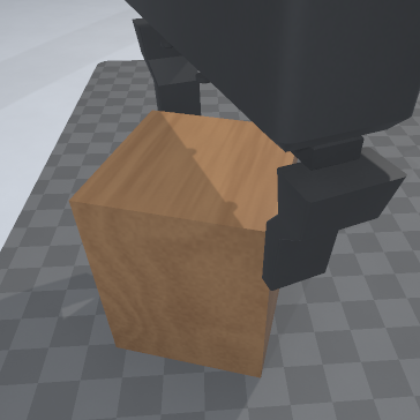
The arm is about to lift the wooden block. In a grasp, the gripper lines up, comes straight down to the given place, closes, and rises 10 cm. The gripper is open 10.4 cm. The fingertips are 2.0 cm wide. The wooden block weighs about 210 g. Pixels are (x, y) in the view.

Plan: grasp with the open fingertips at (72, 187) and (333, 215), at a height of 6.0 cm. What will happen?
It's held firmly, and lifts cleanly.
